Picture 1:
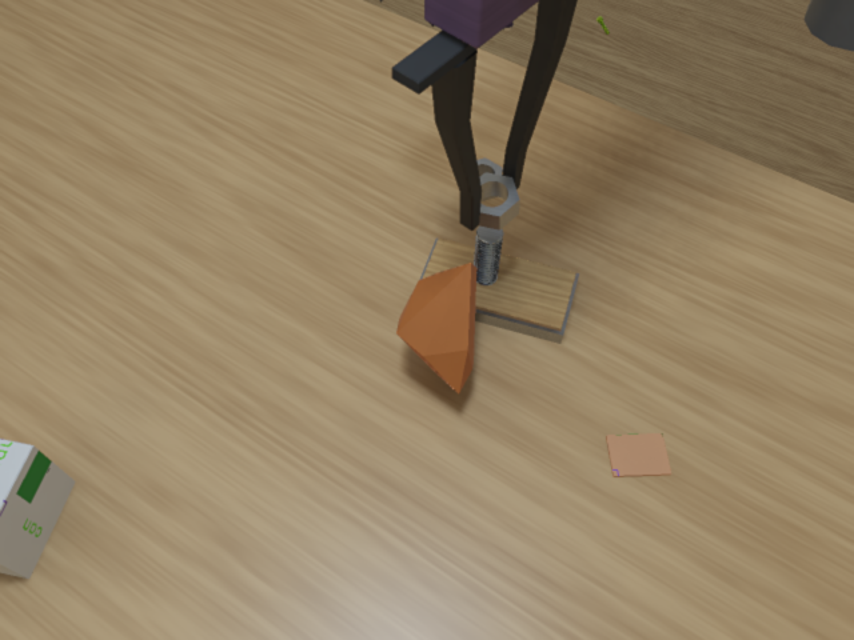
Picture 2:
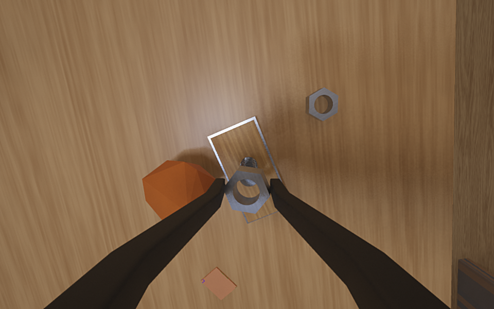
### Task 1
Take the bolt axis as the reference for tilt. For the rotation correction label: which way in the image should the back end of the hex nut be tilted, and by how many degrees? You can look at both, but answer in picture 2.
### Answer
Right, 8°

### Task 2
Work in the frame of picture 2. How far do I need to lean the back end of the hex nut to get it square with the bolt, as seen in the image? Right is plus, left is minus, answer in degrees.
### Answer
8°
